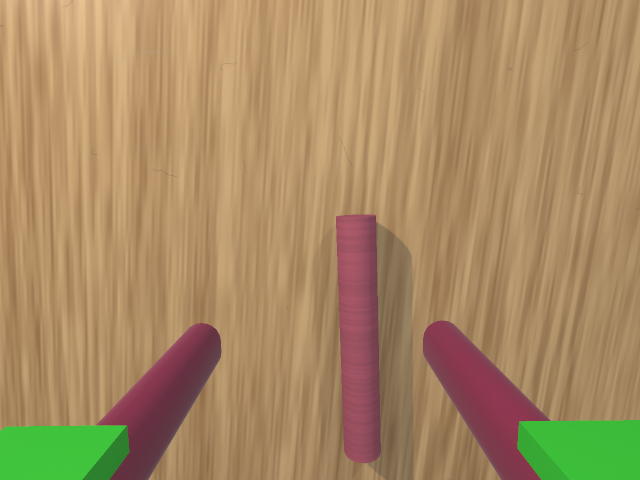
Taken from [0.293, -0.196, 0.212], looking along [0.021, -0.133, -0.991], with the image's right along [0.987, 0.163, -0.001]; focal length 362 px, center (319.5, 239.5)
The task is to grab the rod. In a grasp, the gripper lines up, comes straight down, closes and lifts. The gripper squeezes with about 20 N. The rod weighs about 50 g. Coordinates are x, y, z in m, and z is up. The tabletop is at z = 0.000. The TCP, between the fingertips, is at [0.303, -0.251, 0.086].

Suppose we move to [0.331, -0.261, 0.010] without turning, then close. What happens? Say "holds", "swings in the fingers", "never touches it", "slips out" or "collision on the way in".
holds

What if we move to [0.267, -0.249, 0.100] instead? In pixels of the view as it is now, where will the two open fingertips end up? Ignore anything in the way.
[99, 340] and [328, 338]

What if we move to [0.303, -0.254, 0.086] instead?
[220, 354] and [421, 352]
